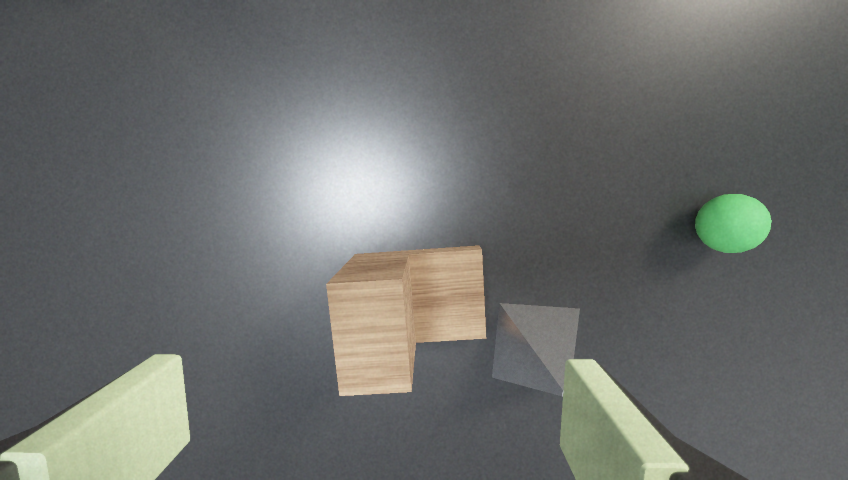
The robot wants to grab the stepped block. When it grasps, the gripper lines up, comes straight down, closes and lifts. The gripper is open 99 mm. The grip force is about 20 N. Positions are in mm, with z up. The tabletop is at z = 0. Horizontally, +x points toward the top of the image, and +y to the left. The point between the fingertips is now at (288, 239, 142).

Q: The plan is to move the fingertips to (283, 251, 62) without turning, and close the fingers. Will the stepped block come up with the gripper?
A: Yes

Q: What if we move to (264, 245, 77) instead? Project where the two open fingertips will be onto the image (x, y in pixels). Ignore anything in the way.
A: (270, 363) and (495, 366)

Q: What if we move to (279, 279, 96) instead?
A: (161, 351) and (417, 354)

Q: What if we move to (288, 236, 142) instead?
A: (200, 398) and (575, 403)

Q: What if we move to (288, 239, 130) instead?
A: (212, 375) and (548, 379)

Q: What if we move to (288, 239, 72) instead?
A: (285, 308) and (508, 310)

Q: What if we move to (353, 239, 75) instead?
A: (272, 158) and (516, 159)

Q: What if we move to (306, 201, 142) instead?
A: (326, 335) and (717, 339)
